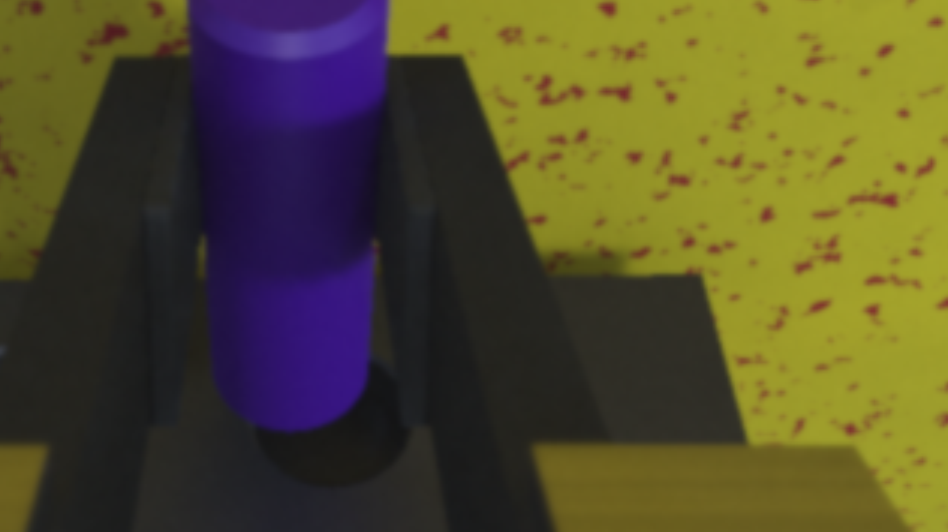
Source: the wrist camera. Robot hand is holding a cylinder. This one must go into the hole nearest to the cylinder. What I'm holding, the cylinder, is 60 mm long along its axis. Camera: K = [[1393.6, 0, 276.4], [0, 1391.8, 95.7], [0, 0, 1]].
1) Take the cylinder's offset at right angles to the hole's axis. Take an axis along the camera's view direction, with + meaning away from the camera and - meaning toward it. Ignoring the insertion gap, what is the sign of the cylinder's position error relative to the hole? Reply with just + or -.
+
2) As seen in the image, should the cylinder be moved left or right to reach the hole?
Right
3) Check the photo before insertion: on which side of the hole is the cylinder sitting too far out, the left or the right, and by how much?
The left, 5 mm
